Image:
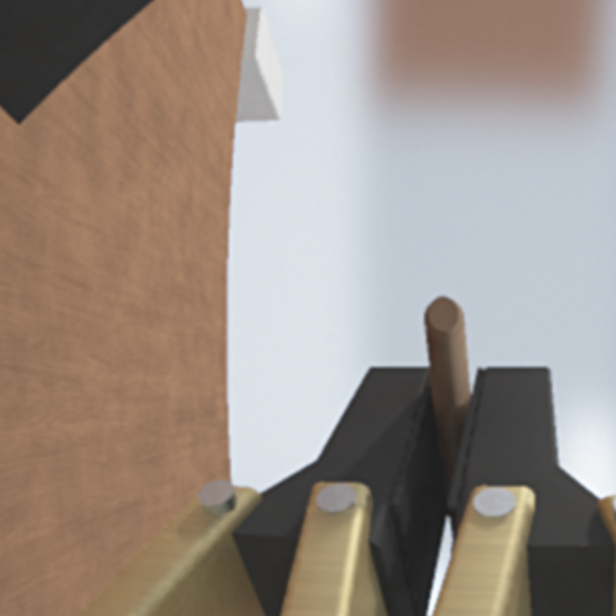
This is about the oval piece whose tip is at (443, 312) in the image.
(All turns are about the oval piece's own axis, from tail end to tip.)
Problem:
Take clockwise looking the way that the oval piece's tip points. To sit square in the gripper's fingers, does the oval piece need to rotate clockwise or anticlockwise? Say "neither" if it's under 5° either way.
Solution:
anticlockwise
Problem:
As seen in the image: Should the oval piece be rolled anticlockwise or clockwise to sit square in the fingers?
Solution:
clockwise
